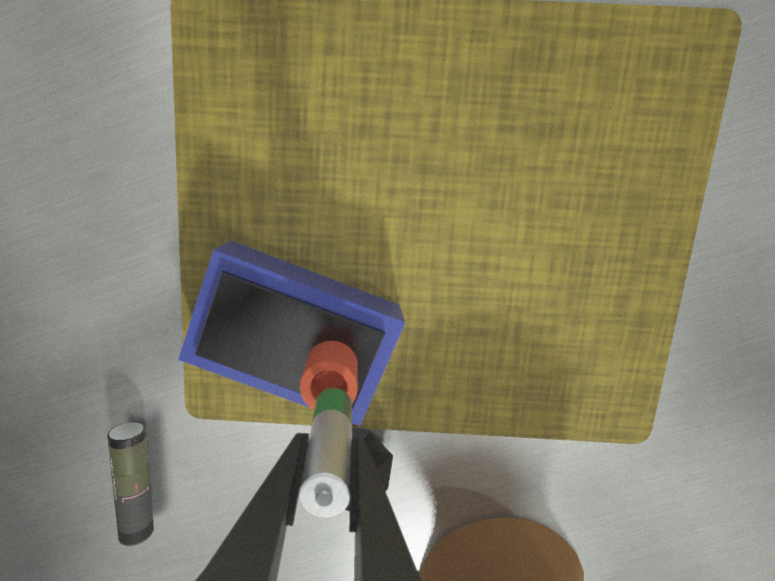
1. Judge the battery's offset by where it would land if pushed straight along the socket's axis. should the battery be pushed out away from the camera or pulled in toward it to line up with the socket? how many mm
pulled in toward the camera, 2.9 mm
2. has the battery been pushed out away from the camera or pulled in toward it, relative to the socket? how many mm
pushed out away from the camera, 2.9 mm
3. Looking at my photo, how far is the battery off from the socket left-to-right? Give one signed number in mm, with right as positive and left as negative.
+2.9 mm
